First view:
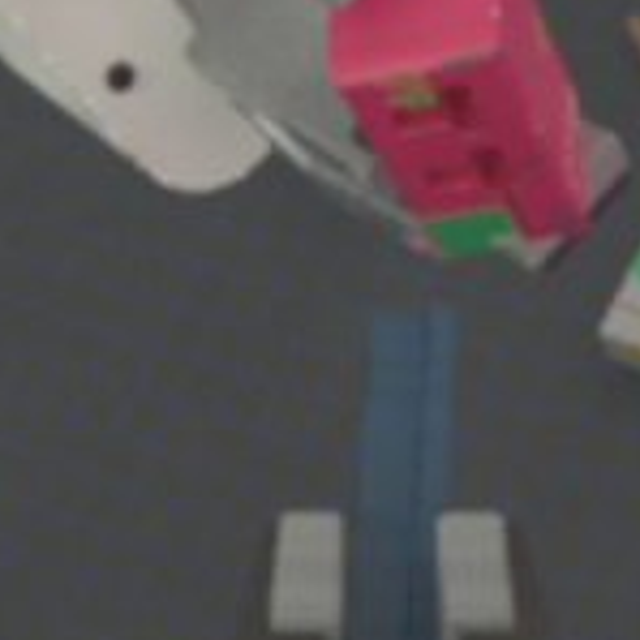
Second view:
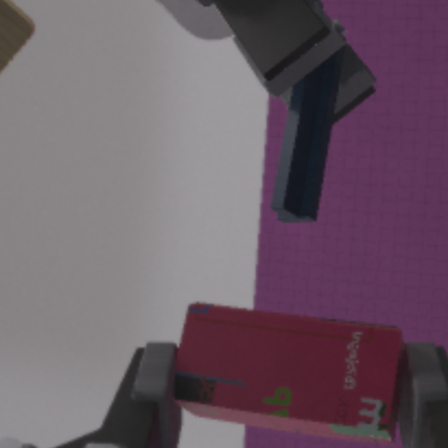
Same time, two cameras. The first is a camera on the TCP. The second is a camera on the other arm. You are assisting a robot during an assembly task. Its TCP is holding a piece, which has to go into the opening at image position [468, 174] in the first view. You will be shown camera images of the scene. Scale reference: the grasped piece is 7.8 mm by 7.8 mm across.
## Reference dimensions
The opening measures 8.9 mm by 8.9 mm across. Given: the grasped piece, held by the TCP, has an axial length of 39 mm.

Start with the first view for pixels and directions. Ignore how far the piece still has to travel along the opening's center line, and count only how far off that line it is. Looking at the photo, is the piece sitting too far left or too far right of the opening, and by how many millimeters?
Too far left, 6.4 mm
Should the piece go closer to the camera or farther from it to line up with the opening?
Farther
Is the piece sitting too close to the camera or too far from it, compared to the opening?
Too close
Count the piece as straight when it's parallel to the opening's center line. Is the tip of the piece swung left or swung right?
It's swung right.
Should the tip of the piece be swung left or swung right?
It should be swung left.
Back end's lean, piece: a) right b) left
b
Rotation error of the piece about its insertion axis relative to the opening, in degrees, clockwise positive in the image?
+25
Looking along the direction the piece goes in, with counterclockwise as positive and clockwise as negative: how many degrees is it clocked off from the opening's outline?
-25°
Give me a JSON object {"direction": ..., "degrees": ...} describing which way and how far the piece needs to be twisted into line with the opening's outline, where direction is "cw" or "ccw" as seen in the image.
{"direction": "ccw", "degrees": 25}
